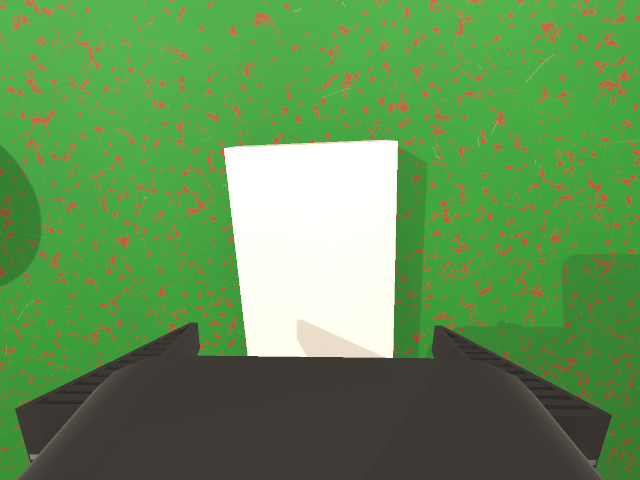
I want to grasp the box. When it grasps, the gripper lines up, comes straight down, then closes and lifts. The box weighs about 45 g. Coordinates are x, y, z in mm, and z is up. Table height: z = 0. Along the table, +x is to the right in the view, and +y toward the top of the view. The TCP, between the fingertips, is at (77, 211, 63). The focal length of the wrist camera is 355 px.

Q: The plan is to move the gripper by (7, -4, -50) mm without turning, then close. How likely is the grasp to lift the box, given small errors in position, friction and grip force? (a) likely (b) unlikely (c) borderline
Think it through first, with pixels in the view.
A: Open fingertips: (252, 280) and (413, 282)
Their height above the table: 13 mm
Way in: a finger hits the box at (247, 280).
Answer: b
